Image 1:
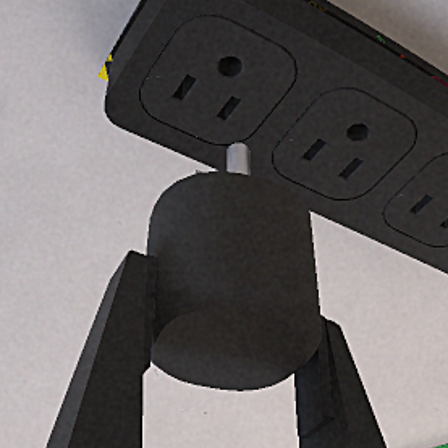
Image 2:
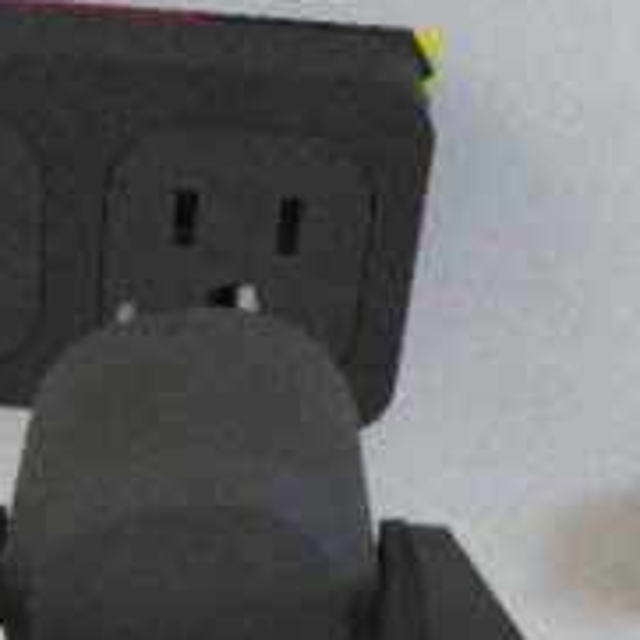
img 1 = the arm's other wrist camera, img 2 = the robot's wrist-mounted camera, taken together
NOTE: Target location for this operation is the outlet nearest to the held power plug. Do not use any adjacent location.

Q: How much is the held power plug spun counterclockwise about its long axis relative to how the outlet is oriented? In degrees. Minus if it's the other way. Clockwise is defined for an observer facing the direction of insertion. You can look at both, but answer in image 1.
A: 13
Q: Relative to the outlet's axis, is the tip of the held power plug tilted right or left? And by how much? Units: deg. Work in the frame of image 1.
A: 1° right
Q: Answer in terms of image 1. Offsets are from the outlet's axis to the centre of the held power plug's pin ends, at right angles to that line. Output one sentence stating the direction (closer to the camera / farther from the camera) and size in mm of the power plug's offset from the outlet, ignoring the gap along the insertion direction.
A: The power plug is 2.4 mm farther from the camera.
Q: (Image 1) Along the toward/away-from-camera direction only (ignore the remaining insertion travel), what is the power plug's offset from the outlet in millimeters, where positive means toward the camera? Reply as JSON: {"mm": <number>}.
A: {"mm": -2.4}
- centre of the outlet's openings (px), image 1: (217, 84)
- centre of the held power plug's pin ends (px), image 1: (229, 169)
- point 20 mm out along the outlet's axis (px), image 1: (218, 135)
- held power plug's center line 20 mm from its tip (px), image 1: (229, 236)
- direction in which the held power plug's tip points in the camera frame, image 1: [0.00, -0.75, 0.66]
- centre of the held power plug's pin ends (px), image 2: (198, 364)
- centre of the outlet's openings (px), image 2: (233, 264)
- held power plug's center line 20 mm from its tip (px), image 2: (194, 459)
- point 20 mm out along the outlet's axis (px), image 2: (229, 337)
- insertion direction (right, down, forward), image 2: [0.07, -0.52, 0.85]
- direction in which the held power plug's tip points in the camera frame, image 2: [0.04, -0.51, 0.86]
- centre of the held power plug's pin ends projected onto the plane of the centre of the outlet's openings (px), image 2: (207, 255)
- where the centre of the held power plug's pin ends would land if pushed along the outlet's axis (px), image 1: (226, 92)
